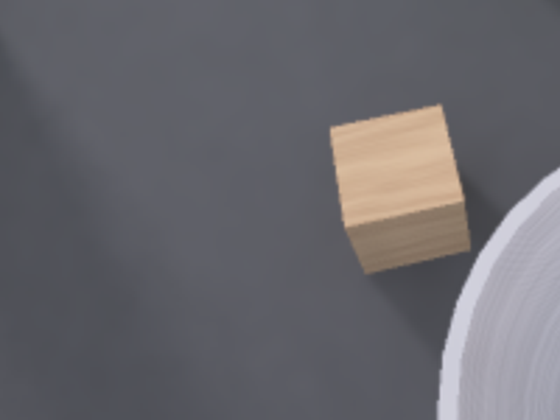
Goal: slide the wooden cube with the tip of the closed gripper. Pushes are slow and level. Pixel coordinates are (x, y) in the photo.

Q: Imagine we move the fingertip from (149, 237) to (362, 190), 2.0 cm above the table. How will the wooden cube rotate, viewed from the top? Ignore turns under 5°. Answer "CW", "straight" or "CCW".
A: straight
